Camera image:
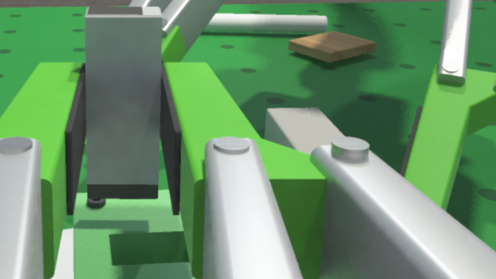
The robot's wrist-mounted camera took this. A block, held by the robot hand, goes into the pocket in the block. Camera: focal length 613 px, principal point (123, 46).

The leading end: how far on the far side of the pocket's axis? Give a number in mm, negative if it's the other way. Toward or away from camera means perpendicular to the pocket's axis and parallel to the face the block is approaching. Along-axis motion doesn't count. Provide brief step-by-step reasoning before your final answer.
Leading end at (122, 190), pocket at (153, 247)
Gap along the axis ≈ 7.4 mm
Pushed straight in, it lands at (122, 219)
Its miss has a component of 26.8 px away from the camera
Scale that way ≈ 2.64 px/mm
Offset = 26.8 / 2.64 = 10.2 mm
Final answer: 10.2
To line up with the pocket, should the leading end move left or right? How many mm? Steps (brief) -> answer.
Leading end at (122, 190), pocket at (153, 247)
Gap along the axis ≈ 7.4 mm
Pushed straight in, it lands at (122, 219)
Its miss has a component of 31.0 px left
Scale that way ≈ 4.6 px/mm
Offset = 31.0 / 4.6 = 6.7 mm
Final answer: Right, 6.7 mm
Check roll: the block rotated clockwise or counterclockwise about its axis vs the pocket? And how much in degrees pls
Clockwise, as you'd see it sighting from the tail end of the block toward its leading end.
Clockwise, 5 degrees
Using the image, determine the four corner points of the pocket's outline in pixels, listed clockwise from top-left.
(108, 234), (190, 230), (200, 261), (112, 265)
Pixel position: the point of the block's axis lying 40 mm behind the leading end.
(123, 15)
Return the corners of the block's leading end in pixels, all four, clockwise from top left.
(91, 182), (154, 182), (155, 199), (89, 199)
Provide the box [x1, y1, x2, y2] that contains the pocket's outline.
[108, 230, 200, 265]
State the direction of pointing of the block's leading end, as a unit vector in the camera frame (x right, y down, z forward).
[-0.01, 0.96, 0.28]
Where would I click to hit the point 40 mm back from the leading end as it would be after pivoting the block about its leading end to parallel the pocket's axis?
(123, 15)
